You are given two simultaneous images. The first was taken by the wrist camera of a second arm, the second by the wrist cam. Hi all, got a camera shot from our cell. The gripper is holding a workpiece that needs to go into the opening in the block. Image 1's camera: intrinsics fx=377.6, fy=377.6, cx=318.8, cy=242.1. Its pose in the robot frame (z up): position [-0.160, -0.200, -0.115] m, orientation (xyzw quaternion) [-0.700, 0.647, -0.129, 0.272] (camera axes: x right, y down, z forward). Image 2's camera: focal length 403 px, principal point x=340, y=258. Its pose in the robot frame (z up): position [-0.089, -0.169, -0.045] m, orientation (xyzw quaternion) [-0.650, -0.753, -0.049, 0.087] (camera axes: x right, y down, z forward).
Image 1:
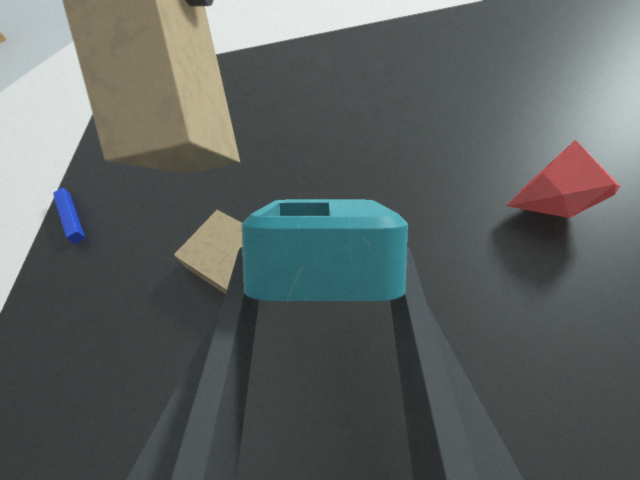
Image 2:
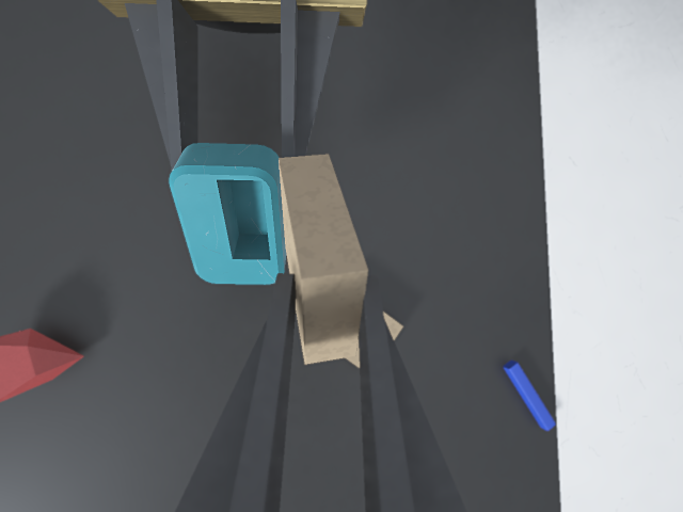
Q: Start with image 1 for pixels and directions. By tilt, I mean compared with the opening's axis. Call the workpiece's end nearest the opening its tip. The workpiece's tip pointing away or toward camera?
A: toward
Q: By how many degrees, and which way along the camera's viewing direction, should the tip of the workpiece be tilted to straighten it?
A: 6° away from the camera
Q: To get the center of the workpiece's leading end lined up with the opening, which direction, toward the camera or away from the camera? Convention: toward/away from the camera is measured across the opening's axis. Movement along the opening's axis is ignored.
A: Away
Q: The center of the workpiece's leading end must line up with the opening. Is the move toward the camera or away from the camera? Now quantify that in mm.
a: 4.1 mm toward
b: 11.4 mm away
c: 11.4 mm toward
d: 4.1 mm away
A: b
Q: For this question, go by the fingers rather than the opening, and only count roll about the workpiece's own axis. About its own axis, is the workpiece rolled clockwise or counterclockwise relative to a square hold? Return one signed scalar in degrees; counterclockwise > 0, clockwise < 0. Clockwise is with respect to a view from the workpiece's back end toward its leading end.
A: 0
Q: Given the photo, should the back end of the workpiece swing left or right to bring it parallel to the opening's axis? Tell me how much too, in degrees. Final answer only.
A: Right, 11 degrees
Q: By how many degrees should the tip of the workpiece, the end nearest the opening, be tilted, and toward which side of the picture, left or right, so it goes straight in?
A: 11° to the left
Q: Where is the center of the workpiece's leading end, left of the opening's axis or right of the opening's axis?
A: Left
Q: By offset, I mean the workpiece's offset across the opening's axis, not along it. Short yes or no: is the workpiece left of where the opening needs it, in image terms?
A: Yes
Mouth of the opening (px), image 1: x=300, y=208
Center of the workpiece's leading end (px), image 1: x=187, y=162
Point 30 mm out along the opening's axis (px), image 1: x=299, y=73
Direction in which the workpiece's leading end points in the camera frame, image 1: [0.20, 0.97, 0.11]
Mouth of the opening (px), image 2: x=245, y=223
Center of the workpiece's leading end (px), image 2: x=304, y=204
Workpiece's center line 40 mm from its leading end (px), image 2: x=331, y=316
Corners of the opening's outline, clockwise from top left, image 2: x=216, y=179, x=261, y=180, x=270, y=260, x=232, y=259
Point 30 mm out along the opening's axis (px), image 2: x=228, y=289
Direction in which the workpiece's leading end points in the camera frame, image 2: [-0.21, -0.72, 0.66]
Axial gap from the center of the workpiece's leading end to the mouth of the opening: 10.3 mm
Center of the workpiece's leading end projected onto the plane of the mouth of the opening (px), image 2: x=306, y=185
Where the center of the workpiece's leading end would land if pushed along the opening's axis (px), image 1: x=191, y=215
